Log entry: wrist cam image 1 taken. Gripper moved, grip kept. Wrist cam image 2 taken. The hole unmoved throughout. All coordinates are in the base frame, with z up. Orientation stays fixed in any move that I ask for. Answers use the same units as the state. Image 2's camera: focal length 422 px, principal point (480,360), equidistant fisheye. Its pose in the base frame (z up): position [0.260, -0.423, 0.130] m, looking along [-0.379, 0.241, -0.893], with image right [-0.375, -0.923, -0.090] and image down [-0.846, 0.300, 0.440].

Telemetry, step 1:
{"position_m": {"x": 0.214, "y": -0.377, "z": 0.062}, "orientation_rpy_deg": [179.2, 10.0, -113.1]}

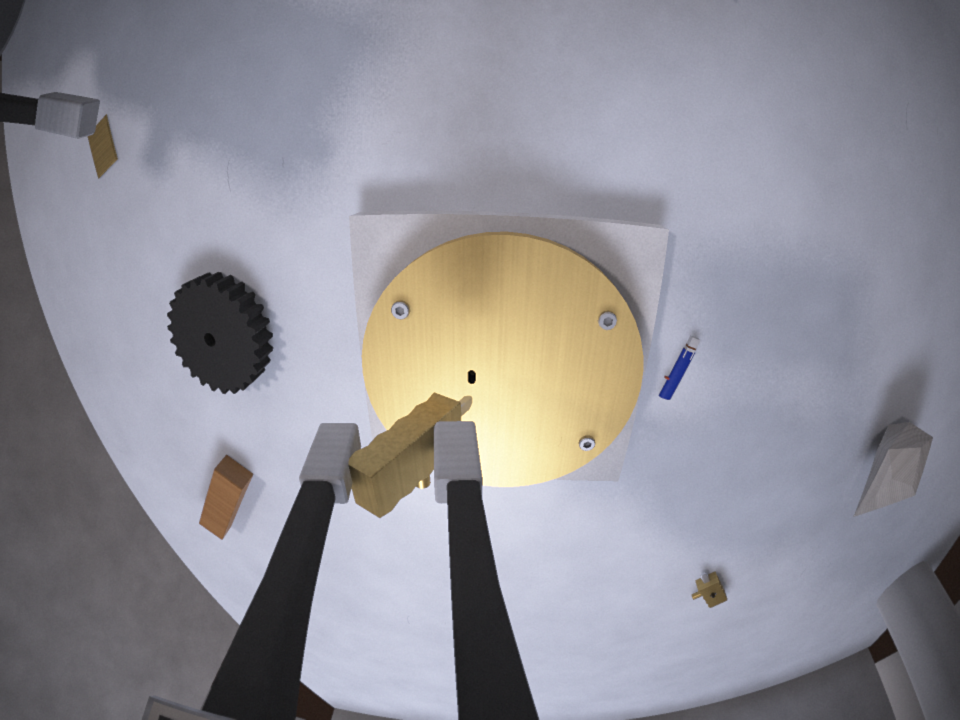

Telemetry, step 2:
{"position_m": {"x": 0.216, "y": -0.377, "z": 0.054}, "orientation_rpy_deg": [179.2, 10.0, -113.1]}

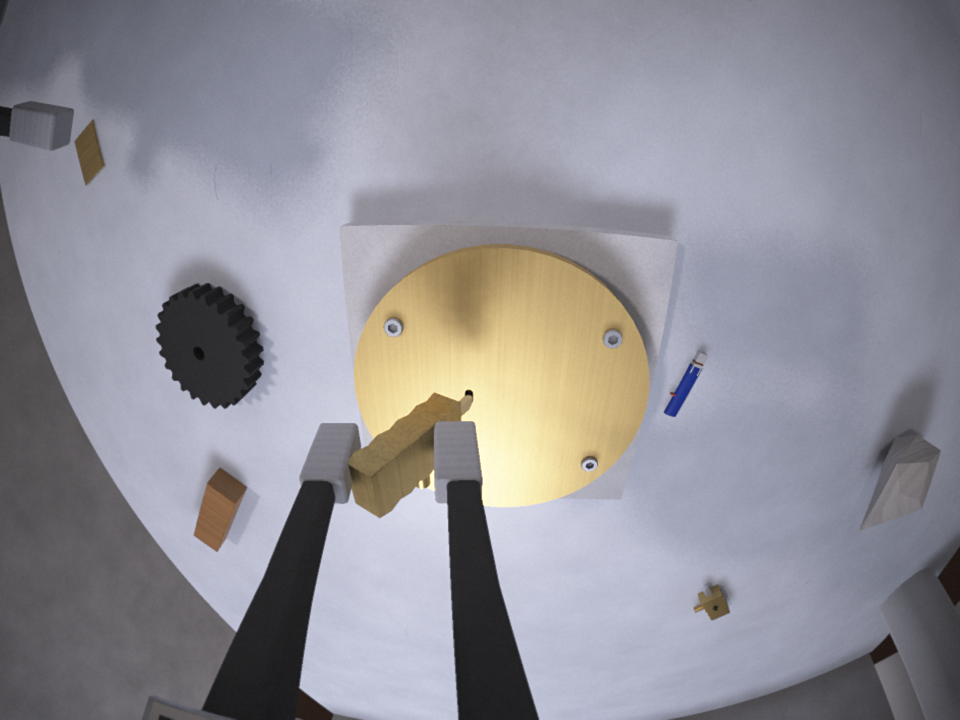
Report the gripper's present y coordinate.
-0.377

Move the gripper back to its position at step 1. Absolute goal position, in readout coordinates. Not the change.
{"x": 0.214, "y": -0.377, "z": 0.062}
